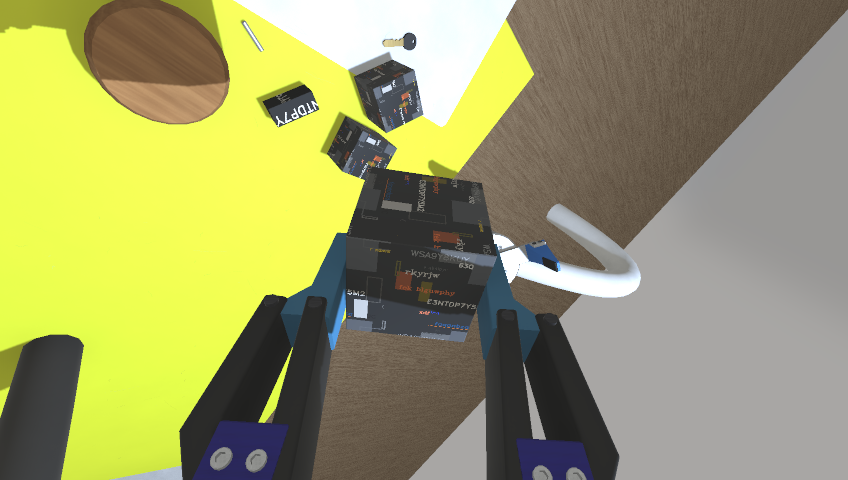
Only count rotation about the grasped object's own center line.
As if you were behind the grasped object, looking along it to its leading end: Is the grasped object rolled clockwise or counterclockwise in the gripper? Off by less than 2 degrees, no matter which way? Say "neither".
clockwise
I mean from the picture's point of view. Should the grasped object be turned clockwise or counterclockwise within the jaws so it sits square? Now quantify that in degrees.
counterclockwise, 5 degrees
